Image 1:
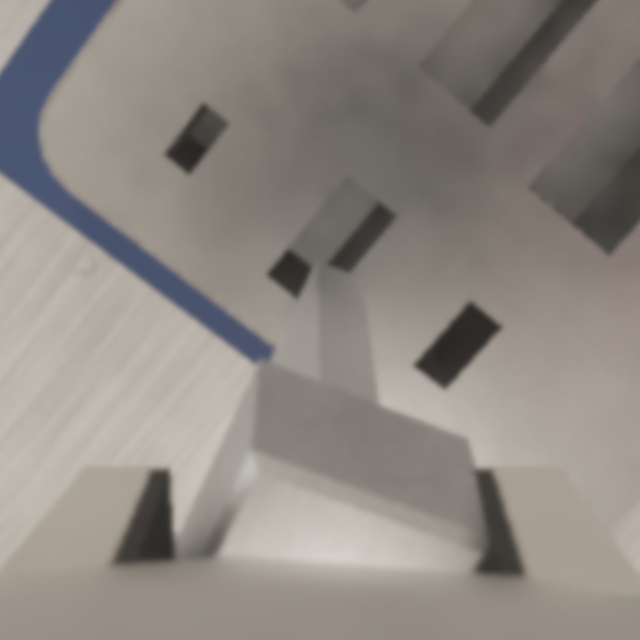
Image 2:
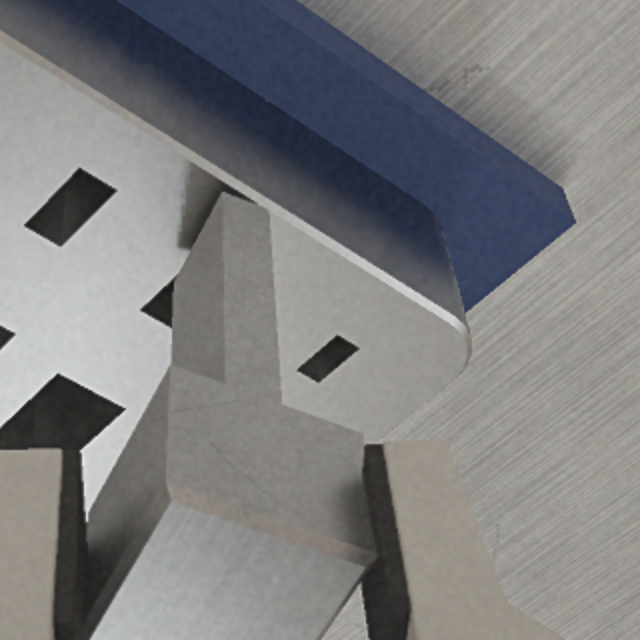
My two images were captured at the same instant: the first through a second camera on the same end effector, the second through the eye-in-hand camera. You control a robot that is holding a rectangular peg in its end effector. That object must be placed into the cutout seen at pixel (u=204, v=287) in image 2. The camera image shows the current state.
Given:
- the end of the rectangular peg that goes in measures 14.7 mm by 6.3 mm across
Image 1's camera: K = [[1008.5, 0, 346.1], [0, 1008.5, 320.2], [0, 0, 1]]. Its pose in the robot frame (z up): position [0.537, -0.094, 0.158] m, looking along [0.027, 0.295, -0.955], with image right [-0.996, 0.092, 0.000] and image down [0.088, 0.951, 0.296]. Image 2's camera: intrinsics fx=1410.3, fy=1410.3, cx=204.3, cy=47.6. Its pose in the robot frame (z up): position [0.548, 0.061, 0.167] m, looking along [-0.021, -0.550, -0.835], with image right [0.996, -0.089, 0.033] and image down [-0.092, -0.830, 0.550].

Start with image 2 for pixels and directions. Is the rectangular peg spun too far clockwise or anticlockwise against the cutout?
anticlockwise

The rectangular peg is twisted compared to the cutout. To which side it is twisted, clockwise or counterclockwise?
Counterclockwise

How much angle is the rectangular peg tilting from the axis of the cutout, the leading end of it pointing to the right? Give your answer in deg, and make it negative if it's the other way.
2

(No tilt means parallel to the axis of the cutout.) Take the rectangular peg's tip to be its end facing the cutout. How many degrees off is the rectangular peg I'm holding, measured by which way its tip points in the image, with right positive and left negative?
2°

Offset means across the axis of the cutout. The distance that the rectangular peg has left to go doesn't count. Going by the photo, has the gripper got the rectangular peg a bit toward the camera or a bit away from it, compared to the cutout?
A bit toward the camera, 8.9 mm.

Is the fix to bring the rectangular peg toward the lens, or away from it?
Away from the lens, 8.9 mm.

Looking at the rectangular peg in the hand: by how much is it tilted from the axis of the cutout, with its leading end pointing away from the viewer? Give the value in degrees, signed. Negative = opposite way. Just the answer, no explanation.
7

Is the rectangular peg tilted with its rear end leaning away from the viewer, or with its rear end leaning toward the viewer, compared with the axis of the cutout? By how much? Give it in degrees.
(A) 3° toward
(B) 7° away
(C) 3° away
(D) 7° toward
D

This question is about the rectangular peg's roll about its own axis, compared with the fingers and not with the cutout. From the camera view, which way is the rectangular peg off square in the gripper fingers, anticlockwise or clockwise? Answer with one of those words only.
clockwise

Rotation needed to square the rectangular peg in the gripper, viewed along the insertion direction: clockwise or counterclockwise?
Counterclockwise
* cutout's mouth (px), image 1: [330, 246]
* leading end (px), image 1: [316, 318]
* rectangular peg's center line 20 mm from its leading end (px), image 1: [317, 392]
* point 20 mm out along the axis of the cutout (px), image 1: [328, 287]
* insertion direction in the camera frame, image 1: [0.00, -0.30, 0.96]
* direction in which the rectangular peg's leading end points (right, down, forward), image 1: [-0.04, -0.41, 0.91]
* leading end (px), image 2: [220, 246]
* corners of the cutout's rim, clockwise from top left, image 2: [139, 310], [221, 232], [271, 263], [188, 338]
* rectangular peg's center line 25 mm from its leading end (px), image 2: [222, 378]
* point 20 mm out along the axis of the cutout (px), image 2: [210, 405]
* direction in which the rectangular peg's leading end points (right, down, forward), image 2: [0.00, -0.45, 0.89]
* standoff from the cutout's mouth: 2.4 mm
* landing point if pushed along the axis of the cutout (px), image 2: [220, 233]
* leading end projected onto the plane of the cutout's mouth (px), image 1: [316, 313]

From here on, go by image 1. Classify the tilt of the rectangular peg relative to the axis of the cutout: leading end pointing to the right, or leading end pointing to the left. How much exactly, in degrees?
2° left

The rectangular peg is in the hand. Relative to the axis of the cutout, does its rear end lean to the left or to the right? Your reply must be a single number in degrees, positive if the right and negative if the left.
2
